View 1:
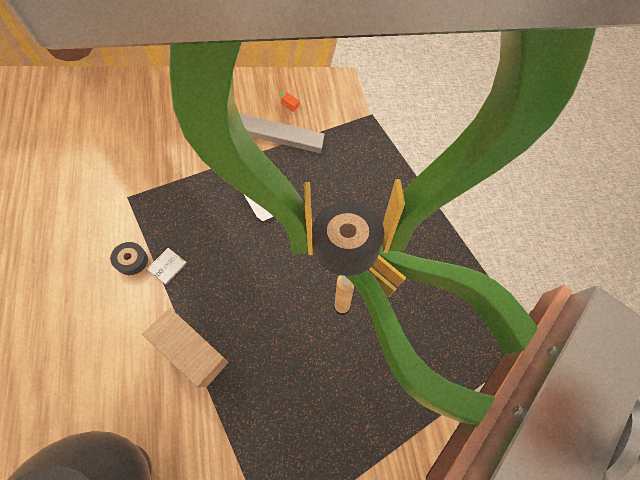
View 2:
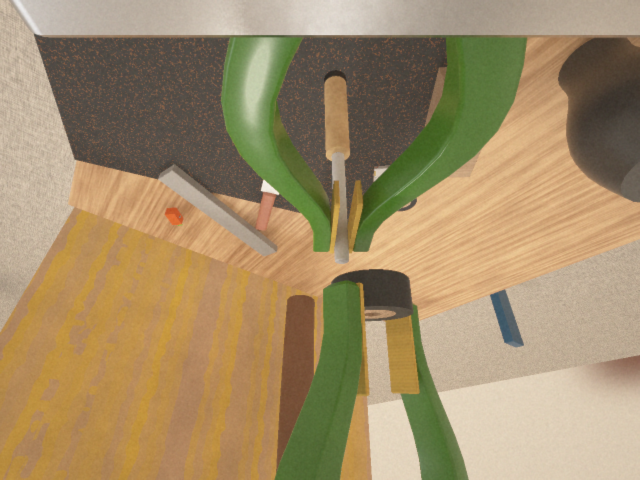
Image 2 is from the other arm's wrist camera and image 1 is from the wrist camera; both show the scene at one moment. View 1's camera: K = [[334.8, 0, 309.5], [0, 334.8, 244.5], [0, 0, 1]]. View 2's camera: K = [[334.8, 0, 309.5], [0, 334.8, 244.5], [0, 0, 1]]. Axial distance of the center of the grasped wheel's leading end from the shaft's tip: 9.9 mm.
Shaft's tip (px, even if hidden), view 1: [352, 237]
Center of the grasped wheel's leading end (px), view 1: [346, 246]
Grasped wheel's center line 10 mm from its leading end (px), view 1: [347, 235]
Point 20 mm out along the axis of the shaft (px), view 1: [355, 216]
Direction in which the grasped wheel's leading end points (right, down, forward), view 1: [0.03, 0.50, 0.87]
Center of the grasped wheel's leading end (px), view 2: [369, 280]
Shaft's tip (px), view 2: [342, 261]
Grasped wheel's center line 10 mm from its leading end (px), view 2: [371, 303]
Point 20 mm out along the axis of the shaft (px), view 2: [343, 305]
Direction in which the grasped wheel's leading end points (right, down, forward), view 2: [0.00, -0.92, 0.38]
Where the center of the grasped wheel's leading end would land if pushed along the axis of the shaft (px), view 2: [368, 258]
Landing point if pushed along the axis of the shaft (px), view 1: [344, 255]
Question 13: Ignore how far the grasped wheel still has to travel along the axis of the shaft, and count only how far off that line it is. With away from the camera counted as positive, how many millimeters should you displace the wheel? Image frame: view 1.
11.5 mm
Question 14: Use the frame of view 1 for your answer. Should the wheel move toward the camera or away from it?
away
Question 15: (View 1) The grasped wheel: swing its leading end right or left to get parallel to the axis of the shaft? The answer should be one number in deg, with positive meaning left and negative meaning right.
0
